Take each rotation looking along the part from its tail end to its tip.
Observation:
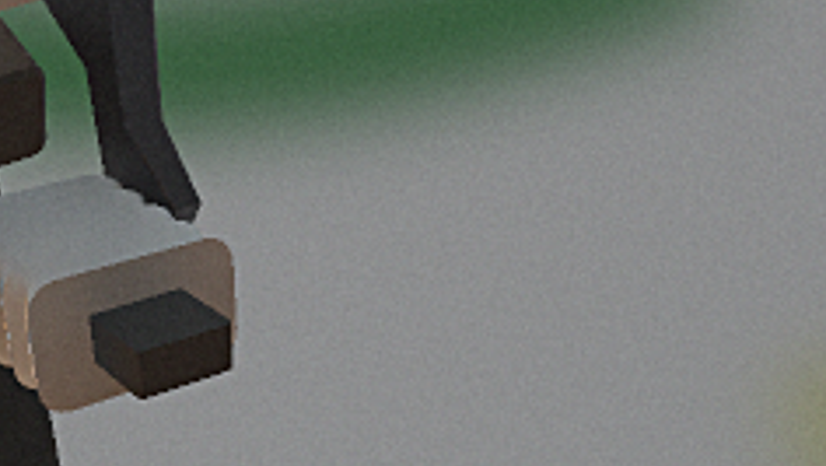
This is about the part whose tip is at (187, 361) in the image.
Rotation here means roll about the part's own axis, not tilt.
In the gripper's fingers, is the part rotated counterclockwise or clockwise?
counterclockwise
